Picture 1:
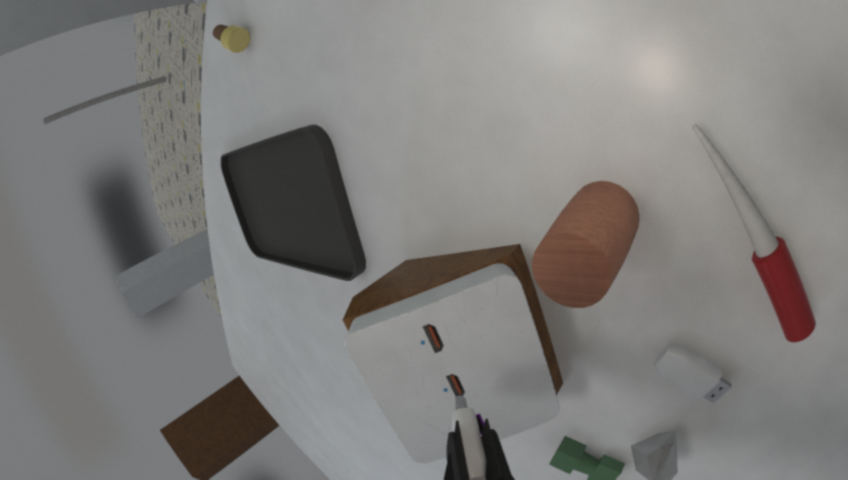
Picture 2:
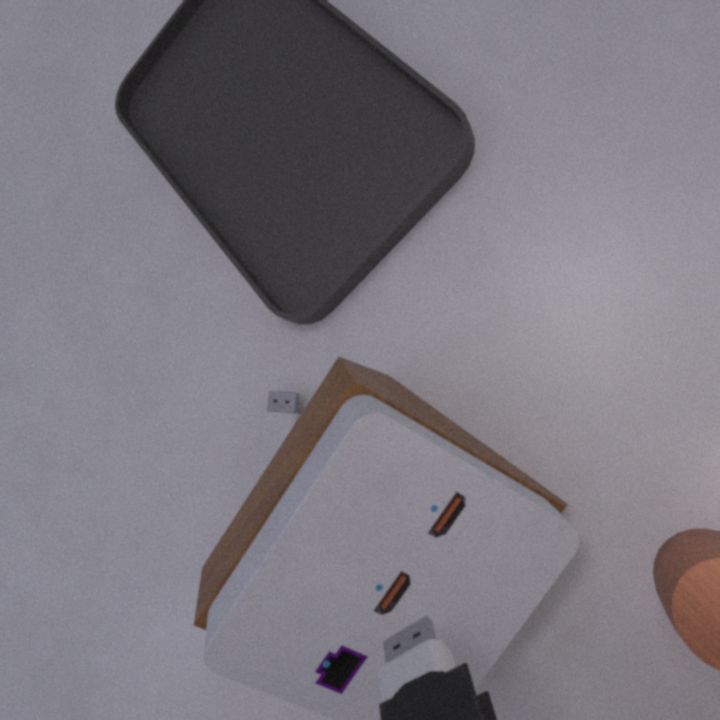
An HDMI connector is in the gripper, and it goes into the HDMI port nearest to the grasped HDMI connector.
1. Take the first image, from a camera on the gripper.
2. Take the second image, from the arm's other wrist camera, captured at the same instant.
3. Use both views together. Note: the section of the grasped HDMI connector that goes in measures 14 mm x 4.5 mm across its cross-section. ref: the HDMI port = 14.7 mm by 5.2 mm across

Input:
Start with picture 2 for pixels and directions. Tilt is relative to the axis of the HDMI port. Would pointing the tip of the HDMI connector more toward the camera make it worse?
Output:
Yes

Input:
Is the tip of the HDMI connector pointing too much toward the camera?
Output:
Yes

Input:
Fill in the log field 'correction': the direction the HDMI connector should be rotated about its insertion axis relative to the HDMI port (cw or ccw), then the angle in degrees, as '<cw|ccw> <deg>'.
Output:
ccw 19

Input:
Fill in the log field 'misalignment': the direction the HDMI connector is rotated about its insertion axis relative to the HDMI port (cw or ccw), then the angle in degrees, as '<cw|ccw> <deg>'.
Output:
cw 19

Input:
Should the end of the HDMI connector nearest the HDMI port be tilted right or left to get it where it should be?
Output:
left

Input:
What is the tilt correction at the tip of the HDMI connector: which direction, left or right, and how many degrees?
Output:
Left, 8°
